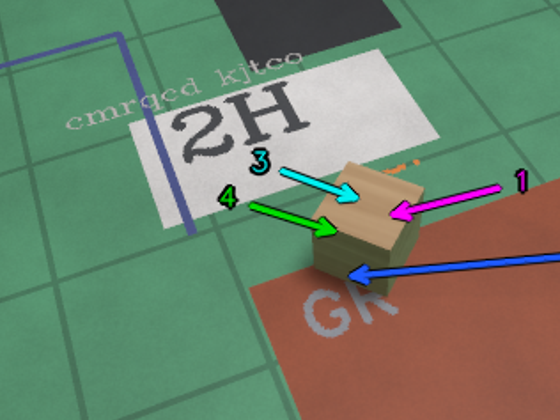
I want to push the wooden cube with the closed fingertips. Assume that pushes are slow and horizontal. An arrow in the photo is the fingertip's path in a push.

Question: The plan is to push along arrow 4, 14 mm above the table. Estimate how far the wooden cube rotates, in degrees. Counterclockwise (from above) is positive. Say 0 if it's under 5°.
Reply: 24
